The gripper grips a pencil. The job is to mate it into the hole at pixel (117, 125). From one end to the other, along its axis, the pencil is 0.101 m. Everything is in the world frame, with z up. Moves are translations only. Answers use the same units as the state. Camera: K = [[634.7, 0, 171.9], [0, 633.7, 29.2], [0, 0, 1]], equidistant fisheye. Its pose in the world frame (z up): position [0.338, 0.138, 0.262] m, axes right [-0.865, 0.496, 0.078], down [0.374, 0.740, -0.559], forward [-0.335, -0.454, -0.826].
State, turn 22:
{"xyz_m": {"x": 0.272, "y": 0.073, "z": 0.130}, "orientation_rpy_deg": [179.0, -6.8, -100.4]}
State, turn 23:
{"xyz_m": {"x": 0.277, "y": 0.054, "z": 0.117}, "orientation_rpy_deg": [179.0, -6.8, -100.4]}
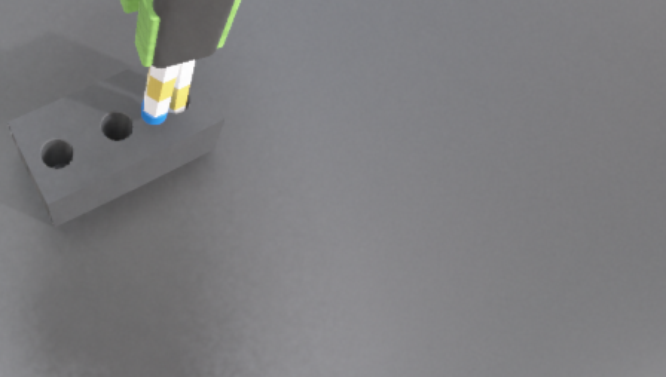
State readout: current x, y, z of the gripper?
{"x": 0.277, "y": 0.054, "z": 0.117}
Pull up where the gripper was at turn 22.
{"x": 0.272, "y": 0.073, "z": 0.130}
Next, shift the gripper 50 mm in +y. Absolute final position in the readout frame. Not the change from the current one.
{"x": 0.277, "y": 0.104, "z": 0.117}
